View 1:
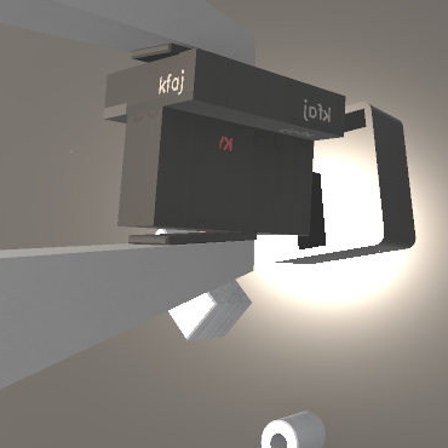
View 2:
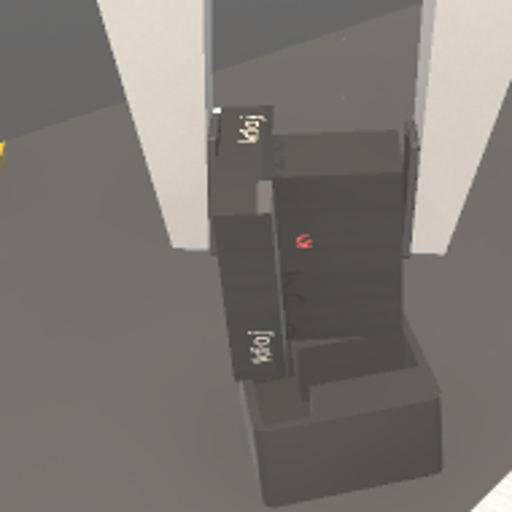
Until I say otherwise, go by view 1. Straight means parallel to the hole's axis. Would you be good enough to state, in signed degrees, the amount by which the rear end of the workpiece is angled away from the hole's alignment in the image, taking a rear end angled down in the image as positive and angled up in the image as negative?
+4°

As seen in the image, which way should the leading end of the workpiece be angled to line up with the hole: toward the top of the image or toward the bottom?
bottom

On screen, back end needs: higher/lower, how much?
Higher, 4°

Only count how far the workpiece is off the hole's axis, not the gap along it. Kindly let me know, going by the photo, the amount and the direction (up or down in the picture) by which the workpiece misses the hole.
Up, 2.3 mm

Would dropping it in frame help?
Yes

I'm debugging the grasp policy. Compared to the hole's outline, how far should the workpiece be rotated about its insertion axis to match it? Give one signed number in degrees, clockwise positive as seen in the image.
-10°

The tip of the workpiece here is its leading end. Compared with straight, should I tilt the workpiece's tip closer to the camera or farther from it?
Farther from the camera.
